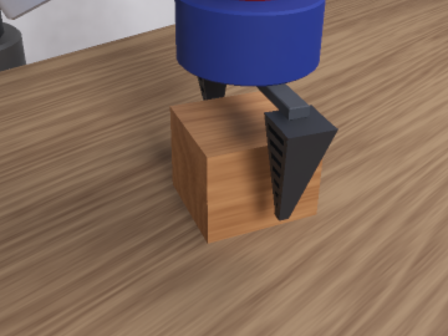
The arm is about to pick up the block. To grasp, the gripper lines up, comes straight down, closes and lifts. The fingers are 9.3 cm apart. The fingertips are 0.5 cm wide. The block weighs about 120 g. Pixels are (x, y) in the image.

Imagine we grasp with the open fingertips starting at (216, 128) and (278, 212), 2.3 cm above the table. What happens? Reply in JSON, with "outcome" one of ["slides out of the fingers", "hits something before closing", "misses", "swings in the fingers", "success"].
{"outcome": "success"}
